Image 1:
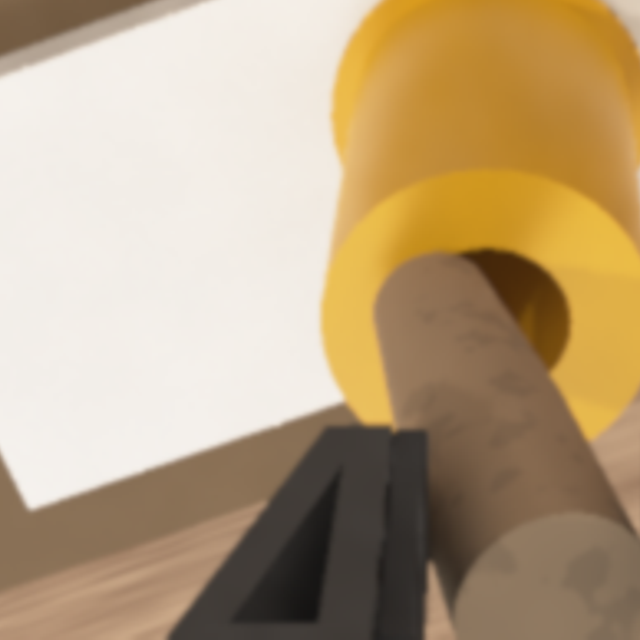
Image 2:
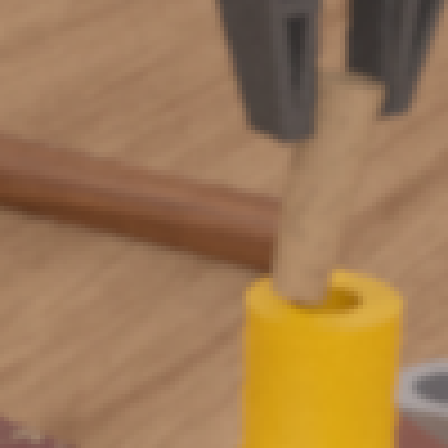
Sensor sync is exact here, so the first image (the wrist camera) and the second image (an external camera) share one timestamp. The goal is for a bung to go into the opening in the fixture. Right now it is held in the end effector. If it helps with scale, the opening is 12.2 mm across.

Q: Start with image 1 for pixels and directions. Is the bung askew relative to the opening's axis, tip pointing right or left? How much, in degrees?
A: left, 13.7°
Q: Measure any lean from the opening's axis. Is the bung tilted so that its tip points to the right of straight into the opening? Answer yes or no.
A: no
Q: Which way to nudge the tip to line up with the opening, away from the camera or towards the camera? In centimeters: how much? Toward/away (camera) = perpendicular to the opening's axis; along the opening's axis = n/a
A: away, 0.18 cm
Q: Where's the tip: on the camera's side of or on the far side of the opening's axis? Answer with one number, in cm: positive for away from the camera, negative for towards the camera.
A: -0.18
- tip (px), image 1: (431, 307)
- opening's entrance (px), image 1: (488, 323)
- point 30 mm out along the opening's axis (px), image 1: (483, 580)
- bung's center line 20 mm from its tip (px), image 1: (495, 461)
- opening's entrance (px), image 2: (324, 299)
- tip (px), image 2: (296, 294)
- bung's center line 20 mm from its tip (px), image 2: (325, 172)
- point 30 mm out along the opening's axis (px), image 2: (333, 119)
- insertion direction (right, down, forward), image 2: [-0.01, 0.90, 0.43]
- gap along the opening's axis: 0.12 cm
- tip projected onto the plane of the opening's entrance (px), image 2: (296, 301)
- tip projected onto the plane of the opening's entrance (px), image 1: (432, 299)
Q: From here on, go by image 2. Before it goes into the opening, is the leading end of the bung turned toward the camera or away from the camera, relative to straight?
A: toward
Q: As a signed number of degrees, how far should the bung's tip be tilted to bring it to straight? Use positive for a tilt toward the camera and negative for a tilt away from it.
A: -9.2°
